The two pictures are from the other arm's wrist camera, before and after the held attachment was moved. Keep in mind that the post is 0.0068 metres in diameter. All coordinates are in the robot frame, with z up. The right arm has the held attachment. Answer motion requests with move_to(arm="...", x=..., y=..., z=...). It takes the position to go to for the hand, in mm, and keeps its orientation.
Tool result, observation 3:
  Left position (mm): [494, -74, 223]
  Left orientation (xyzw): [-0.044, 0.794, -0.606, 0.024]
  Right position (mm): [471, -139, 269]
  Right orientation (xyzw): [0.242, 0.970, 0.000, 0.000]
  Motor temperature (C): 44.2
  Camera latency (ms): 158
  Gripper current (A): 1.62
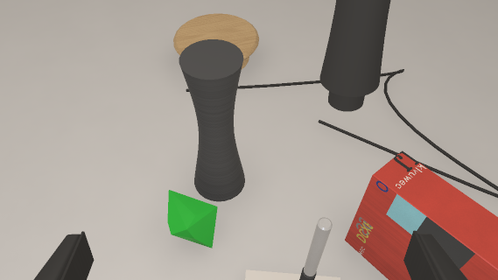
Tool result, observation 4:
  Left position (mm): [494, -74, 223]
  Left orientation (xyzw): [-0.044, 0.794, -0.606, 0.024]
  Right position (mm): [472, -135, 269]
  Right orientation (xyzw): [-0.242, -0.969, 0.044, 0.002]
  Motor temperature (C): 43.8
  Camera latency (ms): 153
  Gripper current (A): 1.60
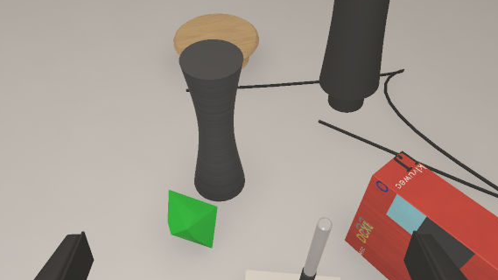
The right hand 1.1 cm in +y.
move_to(arm="right", x=472, y=-124, z=269)
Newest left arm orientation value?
[-0.044, 0.794, -0.606, 0.024]
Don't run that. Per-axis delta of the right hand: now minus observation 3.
[1, 4, 0]
